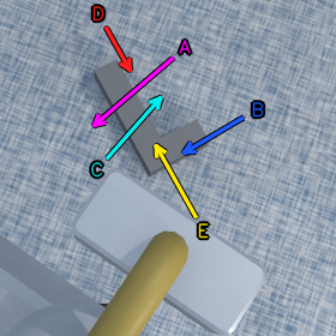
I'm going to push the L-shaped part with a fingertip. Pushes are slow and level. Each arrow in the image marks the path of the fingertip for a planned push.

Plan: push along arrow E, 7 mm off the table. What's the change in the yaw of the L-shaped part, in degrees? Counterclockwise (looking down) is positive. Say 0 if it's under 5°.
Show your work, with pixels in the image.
The push goes from [195, 216] to [156, 145].
In the image, it goes mostly up.
The center of mass is at [145, 124].
The push's line passes through the center of mass.
Pushing up, through the center of mass, slides it with almost no turn.
Answer: 0
